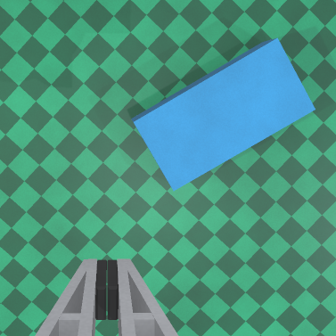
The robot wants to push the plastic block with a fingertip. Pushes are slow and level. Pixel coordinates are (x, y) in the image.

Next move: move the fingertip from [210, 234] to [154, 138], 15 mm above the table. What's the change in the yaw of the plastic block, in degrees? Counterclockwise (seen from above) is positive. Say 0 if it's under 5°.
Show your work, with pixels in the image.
In the image, it goes mostly up.
The center of mass is at [219, 114].
The push's line passes left of the center of mass.
Pushing up, left of the center of mass, turns it clockwise.
Answer: -30
